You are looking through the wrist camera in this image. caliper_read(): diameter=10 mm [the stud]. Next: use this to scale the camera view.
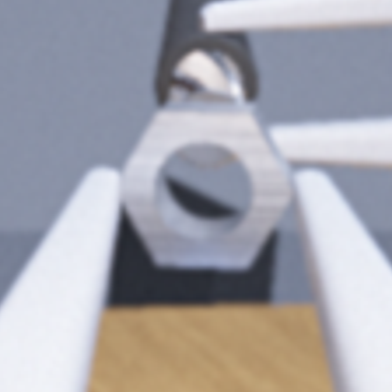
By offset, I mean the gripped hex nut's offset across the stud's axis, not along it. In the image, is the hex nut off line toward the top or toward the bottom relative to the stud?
Toward the bottom
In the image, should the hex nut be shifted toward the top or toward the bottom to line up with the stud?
Toward the top
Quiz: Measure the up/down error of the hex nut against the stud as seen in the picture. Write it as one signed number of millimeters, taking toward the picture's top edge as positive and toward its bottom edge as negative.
-2 mm
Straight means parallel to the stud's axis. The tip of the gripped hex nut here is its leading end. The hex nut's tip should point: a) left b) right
a
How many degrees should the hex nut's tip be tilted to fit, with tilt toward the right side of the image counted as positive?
-6°
